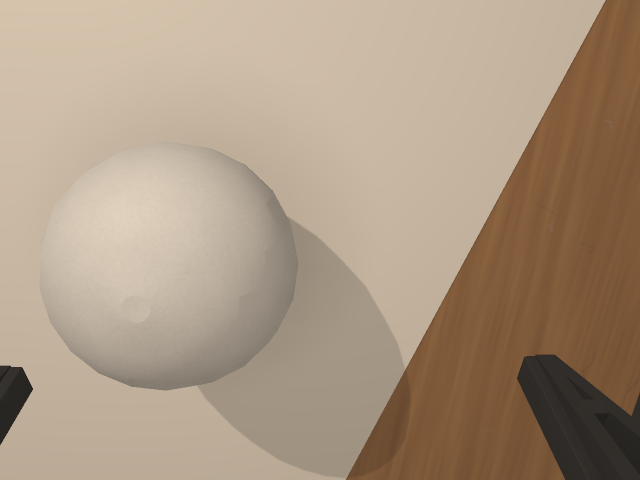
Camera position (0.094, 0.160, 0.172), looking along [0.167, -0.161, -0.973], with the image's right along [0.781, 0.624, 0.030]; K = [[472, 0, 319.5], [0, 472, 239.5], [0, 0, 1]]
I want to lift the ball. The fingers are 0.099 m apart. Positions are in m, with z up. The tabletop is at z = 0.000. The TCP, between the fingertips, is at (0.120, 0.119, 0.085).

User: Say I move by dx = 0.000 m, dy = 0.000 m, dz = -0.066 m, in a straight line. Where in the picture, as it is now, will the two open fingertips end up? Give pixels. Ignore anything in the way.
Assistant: (141, 275) and (433, 271)

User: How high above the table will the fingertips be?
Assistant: 0.018 m

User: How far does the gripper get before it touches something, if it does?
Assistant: About 0.021 m
